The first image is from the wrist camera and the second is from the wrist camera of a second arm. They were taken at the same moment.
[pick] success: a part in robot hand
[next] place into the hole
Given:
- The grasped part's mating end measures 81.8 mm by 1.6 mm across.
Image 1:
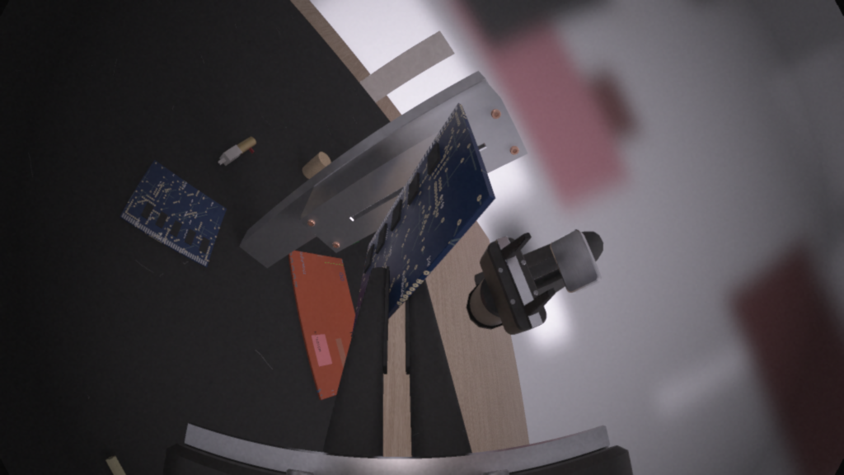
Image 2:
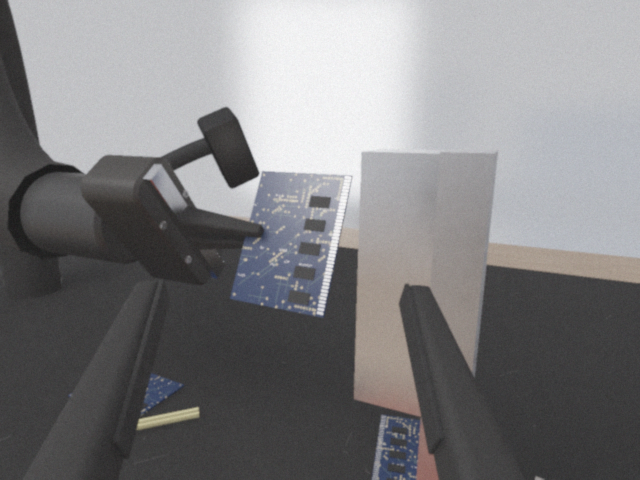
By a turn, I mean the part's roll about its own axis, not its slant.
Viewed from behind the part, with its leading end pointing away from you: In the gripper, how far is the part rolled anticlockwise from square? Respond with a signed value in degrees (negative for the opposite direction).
-25.2
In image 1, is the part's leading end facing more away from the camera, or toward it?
Away
